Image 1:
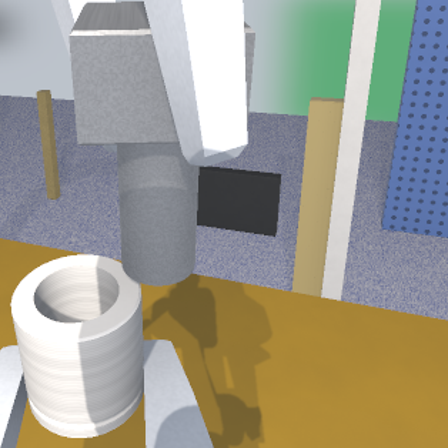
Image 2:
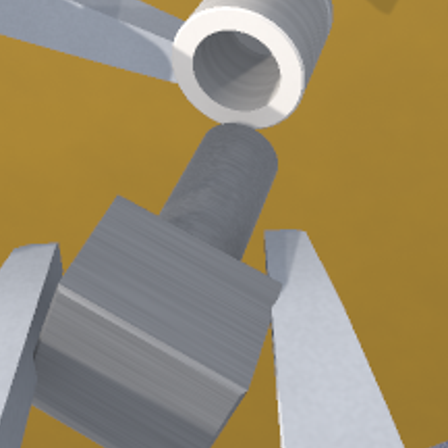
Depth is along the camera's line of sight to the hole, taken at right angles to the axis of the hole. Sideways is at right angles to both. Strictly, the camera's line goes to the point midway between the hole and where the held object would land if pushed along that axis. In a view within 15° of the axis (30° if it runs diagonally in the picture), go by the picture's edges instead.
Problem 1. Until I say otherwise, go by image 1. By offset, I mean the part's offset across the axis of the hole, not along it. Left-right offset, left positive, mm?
-14.4 mm
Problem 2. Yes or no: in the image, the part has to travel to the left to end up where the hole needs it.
Yes
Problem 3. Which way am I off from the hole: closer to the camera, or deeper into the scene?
Deeper into the scene.
